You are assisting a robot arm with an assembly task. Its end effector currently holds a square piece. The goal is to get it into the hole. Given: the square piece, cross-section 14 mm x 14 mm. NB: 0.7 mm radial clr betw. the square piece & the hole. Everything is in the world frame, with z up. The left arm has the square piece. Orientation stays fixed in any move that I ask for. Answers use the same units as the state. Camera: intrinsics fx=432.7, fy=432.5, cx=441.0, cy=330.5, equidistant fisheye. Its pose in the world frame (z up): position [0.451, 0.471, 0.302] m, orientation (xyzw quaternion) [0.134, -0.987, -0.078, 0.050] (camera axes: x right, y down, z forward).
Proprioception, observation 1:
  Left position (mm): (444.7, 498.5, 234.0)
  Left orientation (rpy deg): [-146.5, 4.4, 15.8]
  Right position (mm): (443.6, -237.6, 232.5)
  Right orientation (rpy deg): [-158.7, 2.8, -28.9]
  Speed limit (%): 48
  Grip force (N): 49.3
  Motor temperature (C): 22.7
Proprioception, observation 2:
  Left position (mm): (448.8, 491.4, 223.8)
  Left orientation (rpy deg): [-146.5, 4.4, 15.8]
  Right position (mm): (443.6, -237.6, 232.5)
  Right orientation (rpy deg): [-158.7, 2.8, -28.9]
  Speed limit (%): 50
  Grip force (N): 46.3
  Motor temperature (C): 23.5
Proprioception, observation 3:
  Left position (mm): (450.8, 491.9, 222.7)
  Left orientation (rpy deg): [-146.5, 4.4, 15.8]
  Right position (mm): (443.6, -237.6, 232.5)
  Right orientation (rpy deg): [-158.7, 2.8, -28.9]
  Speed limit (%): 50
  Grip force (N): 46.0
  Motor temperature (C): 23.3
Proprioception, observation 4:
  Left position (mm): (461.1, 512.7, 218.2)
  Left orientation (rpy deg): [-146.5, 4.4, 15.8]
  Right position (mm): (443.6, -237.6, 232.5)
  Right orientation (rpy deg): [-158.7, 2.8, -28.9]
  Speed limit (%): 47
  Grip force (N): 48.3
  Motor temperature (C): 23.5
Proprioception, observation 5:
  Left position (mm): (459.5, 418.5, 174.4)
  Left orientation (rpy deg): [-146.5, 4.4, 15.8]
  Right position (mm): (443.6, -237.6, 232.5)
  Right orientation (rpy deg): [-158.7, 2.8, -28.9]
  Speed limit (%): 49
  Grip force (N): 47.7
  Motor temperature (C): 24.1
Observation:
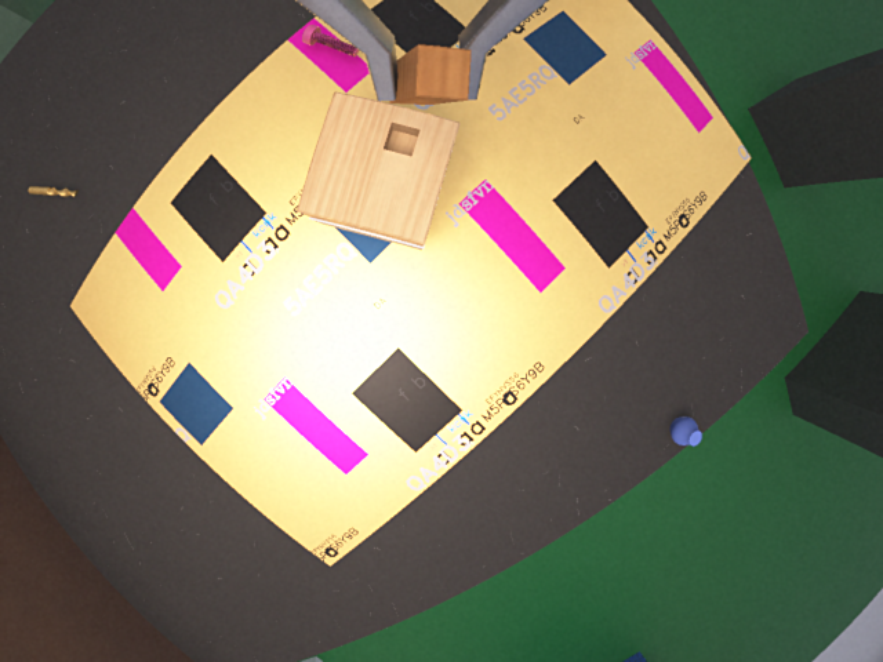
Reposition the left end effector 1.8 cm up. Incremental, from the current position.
(0.0, 0.0, 18.0)
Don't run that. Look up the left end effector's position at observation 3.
(450.8, 491.9, 222.7)
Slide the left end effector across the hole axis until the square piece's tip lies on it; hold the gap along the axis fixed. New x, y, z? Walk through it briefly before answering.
Now at (459.5, 418.5, 174.4)
Move by (4.0, -0.1, 0.0)
x: 459.5 + 4.0 = 463.5
y: 418.5 - 0.1 = 418.4
z: 174.4 + 0.0 = 174.4
Answer: (463.5, 418.4, 174.4)
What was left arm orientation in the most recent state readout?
[-146.5, 4.4, 15.8]
